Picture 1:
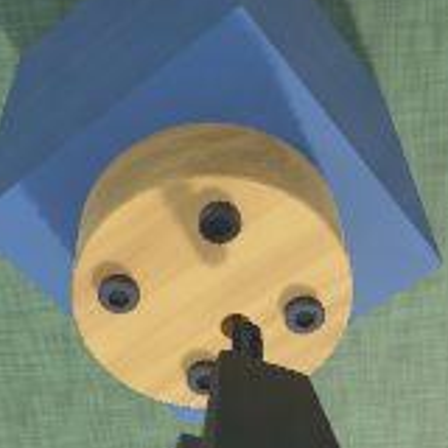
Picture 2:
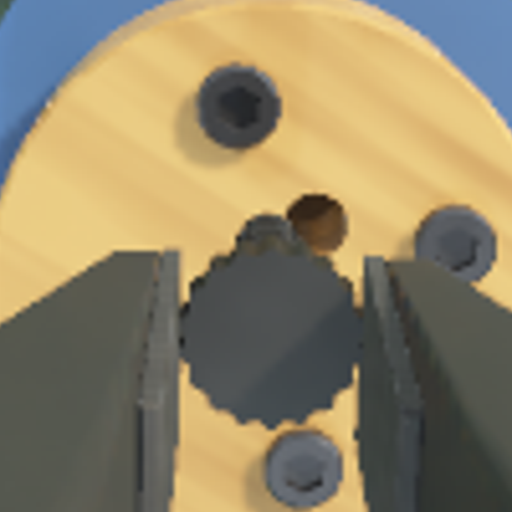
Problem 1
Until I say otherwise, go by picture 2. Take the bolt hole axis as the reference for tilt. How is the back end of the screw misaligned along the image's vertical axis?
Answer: Tilted down
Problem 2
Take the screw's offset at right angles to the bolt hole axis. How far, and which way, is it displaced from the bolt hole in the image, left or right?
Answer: 4.0 mm left
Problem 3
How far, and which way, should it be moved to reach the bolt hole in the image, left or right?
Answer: 4.0 mm right
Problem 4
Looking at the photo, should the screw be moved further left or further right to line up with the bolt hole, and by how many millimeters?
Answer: Further right, 4.0 mm
